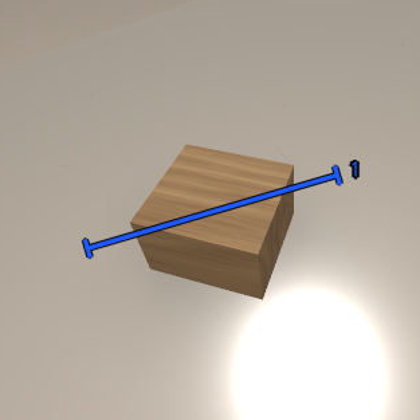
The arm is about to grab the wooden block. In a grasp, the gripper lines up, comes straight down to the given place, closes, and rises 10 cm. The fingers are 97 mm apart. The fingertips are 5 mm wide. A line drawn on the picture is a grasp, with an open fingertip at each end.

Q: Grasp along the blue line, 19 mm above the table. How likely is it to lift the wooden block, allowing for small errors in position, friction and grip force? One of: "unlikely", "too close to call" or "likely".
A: likely
